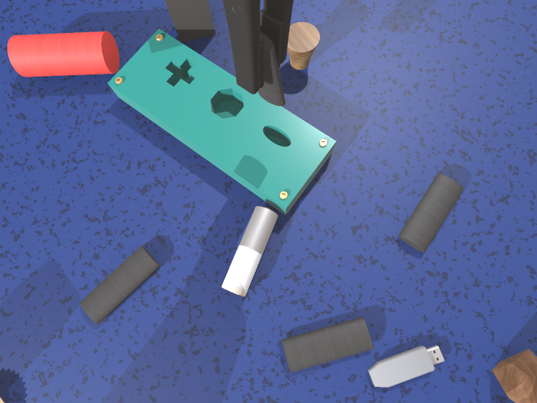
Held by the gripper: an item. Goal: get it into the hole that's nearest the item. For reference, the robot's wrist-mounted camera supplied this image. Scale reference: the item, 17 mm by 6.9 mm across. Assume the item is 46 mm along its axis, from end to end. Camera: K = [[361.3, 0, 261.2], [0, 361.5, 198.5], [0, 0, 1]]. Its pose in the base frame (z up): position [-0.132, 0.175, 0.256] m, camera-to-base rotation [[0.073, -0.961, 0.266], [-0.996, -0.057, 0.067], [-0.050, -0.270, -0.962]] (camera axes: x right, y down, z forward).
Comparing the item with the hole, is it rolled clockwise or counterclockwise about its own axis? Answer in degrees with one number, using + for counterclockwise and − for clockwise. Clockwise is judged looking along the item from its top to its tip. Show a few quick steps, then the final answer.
Across its tip, its midline runs from (267, 101) to (275, 90)
Matched to the hole, that would run from (267, 101) to (275, 90)
So it's rolled about 0°
=> 0

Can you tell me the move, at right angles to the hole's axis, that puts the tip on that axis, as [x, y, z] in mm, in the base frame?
[-5.0, -2.9, 0.0]

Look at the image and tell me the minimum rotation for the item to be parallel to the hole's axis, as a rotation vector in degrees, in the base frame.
[6, 4, 0]

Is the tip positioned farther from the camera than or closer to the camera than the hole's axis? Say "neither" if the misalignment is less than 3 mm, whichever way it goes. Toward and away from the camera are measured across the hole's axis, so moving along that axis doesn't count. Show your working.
Tip at (271, 96), hole at (276, 136)
Gap along the axis ≈ 35.0 mm
Pushed straight in, it lands at (272, 128)
Its miss has a component of 8.1 px farther from the camera
Scale that way ≈ 1.54 px/mm
Offset = 8.1 / 1.54 = 5.3 mm
=> Farther

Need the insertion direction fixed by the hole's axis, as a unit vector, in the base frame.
[0.00, 0.00, -1.00]

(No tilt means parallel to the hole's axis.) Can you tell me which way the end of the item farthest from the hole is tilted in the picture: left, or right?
Left

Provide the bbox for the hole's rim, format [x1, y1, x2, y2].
[263, 125, 290, 146]

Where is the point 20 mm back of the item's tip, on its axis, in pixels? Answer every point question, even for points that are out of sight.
(265, 74)

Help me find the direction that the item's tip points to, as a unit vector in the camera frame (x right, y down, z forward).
[0.16, 0.20, 0.97]
